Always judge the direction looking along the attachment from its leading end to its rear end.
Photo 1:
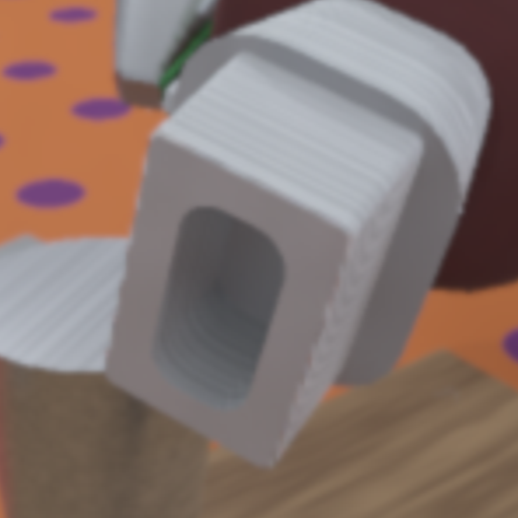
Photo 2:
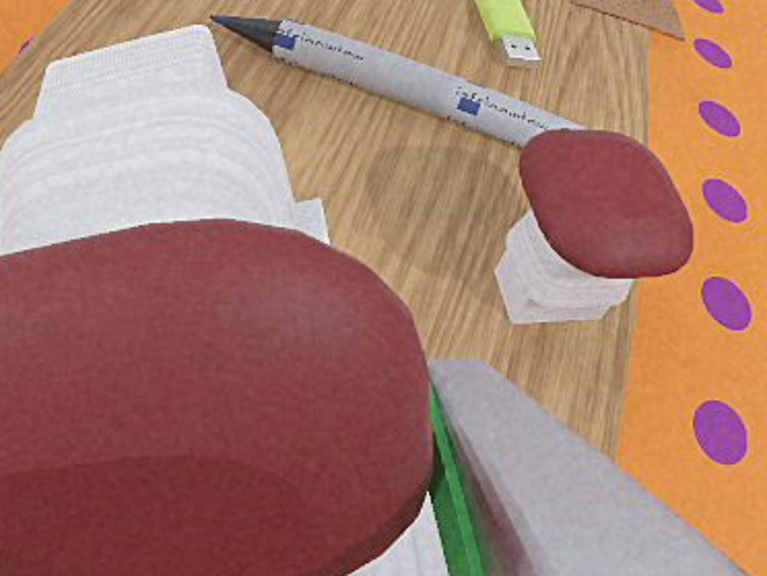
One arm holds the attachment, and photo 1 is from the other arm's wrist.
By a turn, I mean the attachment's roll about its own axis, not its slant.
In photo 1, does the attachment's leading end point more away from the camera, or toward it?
Toward
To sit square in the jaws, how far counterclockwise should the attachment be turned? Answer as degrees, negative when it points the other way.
+17
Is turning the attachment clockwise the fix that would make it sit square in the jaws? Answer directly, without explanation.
No
